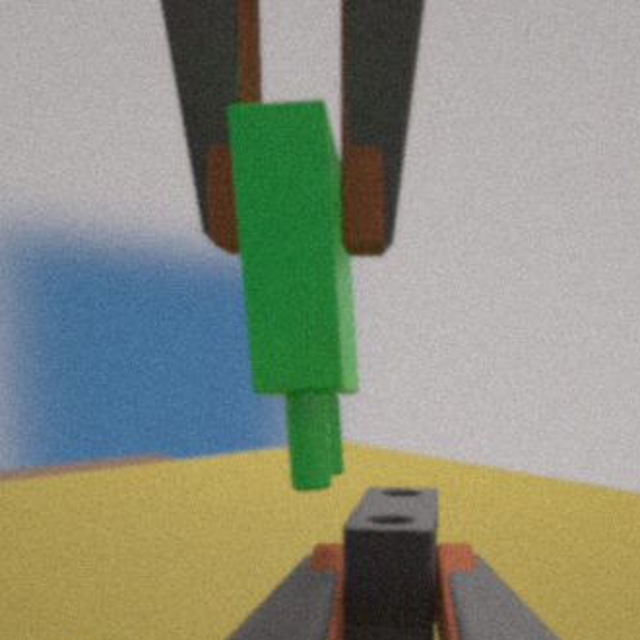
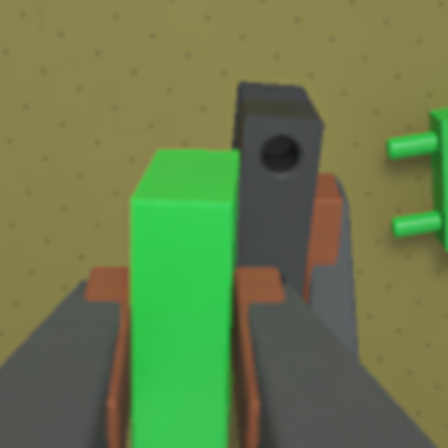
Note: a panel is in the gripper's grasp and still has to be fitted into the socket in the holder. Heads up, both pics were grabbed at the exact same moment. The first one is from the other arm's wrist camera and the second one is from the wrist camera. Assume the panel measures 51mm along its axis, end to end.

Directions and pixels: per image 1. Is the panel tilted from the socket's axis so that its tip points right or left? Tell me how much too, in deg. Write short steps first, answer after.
Tip at [320, 481]
50 mm back along its center line: [296, 154]
If it were straight, that would be at [315, 148]
The difference has a component of 19.8 px left
At about 6.65 px/mm, that's 19.8 / 6.65 = 3.0 mm
Its rear end leans asin(3.0 / 50) = 3° that way, so its tip points right
So: right, 3°

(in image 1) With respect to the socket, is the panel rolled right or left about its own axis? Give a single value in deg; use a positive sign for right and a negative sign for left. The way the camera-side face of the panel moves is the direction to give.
4

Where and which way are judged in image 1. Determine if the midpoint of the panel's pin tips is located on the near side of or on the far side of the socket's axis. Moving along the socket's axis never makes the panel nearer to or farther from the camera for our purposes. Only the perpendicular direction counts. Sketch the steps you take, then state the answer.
Image 1: tip at [320, 481], socket at [396, 505]
Image 2: tip at [201, 249], socket at [273, 224]
Let g be the gap along the axis, d the offset away from image 1's camera, and s the offset to the right in image 1
s ≈ -12.8 mm
In image 1 it looks 3.8 mm out along the axis: 0.98 g + 0.19 d + 0.01 s = 3.8
In image 2 it looks 1.4 mm out along the axis: 0.32 g - 0.93 d + 0.2 s = 1.4
Solving: g = 4.5 mm, d = -2.7 mm
So: near side

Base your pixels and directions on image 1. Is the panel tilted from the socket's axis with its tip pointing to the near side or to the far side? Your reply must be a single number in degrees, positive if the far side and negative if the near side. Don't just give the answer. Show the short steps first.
Tip at [320, 481]
50 mm back along its center line: [296, 154]
If it were straight, that would be at [315, 148]
The difference has a component of 5.7 px to the far side
At about 1.71 px/mm, that's 5.7 / 1.71 = 3.3 mm
Its rear end leans asin(3.3 / 50) = 4° that way, so its tip points to the near side
So: -4
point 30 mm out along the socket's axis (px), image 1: [398, 321]
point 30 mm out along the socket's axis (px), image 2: [287, 285]
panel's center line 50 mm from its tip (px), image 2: [179, 355]
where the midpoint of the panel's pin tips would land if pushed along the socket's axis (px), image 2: [201, 241]
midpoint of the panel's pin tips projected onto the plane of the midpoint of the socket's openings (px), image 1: [320, 508]

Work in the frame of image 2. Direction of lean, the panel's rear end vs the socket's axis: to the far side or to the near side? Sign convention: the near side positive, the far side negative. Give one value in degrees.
4

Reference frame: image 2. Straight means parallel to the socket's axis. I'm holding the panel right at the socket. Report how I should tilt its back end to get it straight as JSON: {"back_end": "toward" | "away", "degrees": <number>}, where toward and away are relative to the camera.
{"back_end": "away", "degrees": 4}
